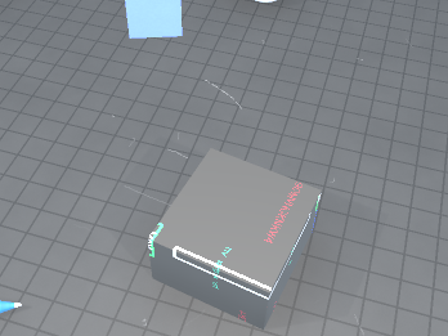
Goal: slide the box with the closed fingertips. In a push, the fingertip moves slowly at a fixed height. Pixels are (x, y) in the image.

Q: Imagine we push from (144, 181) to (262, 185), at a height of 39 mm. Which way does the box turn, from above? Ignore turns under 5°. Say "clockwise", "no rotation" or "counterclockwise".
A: clockwise

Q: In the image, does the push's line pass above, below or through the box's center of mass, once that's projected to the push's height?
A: Above it

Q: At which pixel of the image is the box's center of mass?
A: (236, 234)

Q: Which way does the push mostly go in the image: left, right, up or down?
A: right
